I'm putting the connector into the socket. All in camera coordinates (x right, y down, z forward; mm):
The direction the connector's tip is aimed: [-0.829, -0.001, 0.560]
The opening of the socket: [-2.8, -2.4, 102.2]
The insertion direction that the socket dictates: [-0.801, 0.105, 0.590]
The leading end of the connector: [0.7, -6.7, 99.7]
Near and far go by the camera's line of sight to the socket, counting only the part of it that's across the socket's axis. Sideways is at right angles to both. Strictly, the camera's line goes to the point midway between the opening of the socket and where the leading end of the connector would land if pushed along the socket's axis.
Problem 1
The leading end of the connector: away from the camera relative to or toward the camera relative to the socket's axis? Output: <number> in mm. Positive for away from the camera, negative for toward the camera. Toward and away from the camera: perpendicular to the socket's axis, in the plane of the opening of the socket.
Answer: +0.6
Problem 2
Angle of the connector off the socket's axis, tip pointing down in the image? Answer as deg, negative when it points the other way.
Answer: -6.3
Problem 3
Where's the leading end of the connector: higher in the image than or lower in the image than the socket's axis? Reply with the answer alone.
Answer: Higher
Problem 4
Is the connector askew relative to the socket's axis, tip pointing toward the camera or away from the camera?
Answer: Toward
